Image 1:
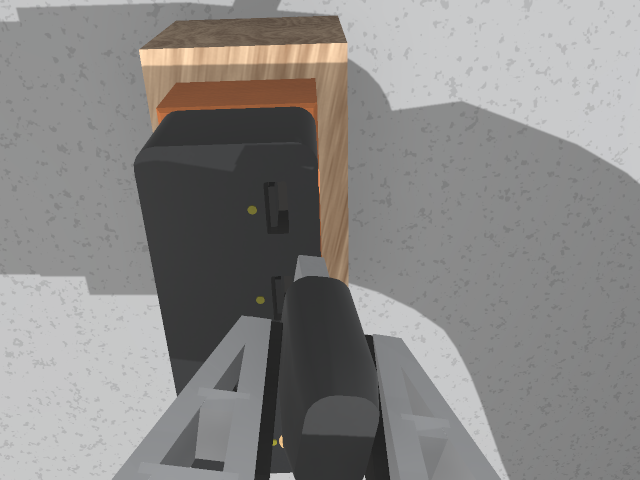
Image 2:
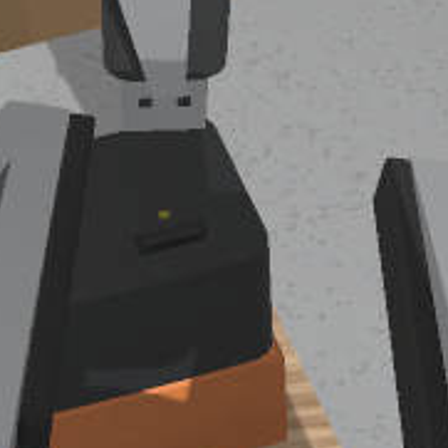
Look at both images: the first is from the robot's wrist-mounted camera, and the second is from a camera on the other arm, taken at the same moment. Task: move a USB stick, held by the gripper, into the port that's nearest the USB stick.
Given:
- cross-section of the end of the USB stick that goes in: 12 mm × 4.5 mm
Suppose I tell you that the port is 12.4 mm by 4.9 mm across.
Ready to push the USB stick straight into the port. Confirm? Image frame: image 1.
No. Swing the USB stick's rear end 4.8° left and 4.9° to the far side, pivoting on its tip. Roll it 11.6° counterclockwise, as seen from its rear end. Shift the USB stick 6 mm left. Then push it straight in.
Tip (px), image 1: (305, 287)
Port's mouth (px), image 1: (276, 208)
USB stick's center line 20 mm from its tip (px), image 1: (318, 354)
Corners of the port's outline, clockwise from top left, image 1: (263, 182), (286, 181), (289, 233), (267, 234)
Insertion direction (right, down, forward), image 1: [-0.02, -0.48, 0.88]
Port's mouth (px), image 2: (172, 236)
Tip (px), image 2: (162, 120)
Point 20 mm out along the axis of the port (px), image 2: (162, 145)
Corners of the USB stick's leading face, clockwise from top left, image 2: (120, 111), (202, 108), (205, 129), (122, 132)
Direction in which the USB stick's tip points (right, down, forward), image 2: [-0.05, 0.81, 0.59]
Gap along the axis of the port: 30 mm
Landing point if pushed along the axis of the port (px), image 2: (179, 263)
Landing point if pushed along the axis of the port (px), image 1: (305, 210)
